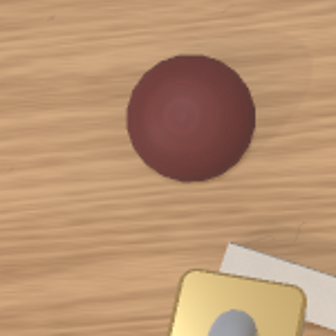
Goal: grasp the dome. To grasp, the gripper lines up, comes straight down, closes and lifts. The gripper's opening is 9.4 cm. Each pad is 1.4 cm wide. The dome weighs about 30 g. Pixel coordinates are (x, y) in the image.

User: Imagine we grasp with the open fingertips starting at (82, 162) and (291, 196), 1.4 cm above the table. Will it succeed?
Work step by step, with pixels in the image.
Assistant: Way in: clear.
The fingers overlap it by 0.6 cm from their tips.
They only catch its edge, so the first finger pushes it aside.
Answer: No.
